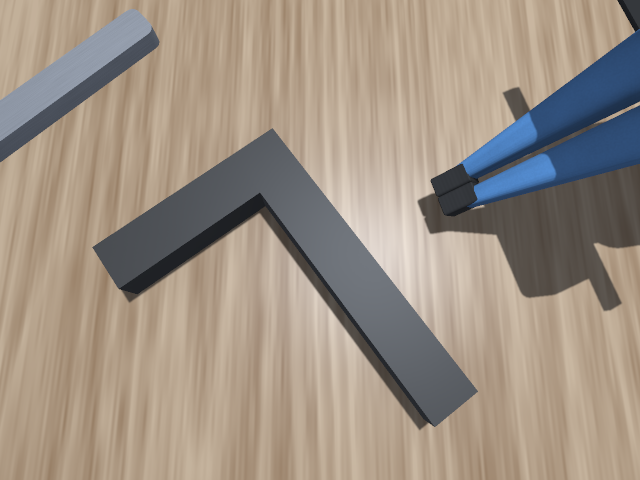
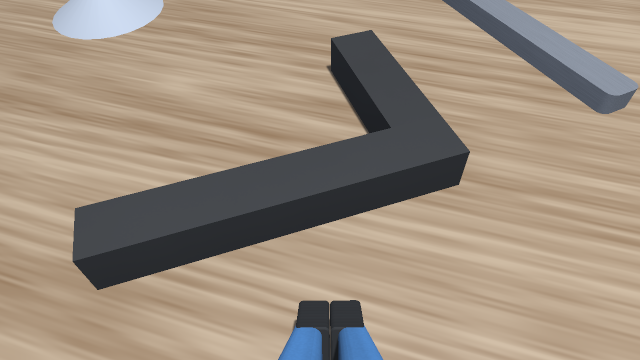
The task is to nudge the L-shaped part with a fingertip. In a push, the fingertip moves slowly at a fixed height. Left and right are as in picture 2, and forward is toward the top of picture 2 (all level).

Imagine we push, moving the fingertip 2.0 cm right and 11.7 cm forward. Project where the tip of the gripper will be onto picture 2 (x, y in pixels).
[365, 95]

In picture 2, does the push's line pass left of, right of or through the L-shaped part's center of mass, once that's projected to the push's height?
Right of it

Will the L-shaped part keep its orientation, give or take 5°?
No.
